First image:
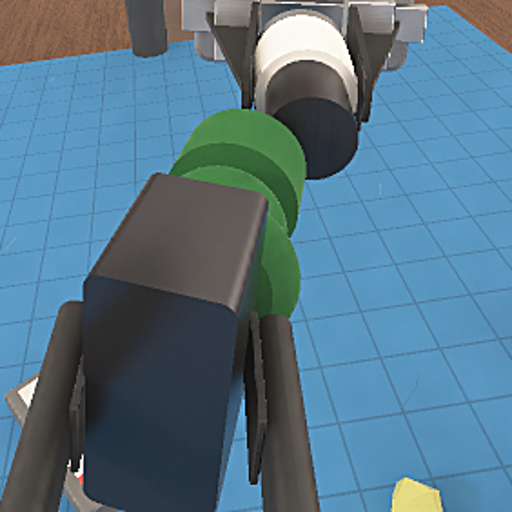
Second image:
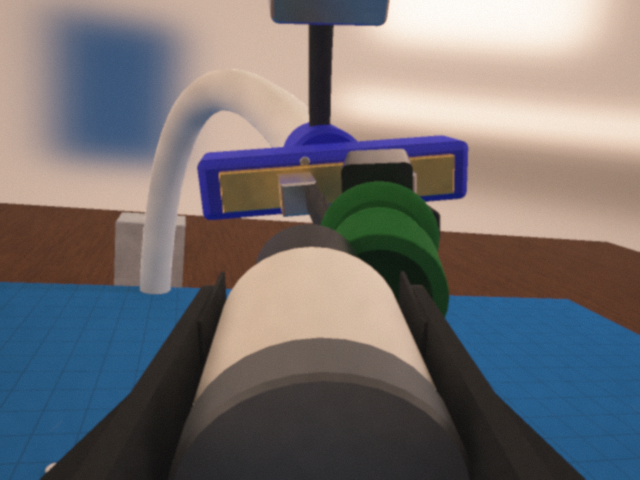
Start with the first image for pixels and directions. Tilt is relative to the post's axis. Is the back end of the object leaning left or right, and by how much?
Left, 8°

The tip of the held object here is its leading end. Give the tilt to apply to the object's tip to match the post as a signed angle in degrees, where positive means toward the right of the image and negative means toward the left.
-8°

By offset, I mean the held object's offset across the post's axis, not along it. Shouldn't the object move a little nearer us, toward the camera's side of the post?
Yes

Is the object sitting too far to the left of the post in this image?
Yes

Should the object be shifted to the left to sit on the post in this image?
No

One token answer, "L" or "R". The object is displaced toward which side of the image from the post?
L
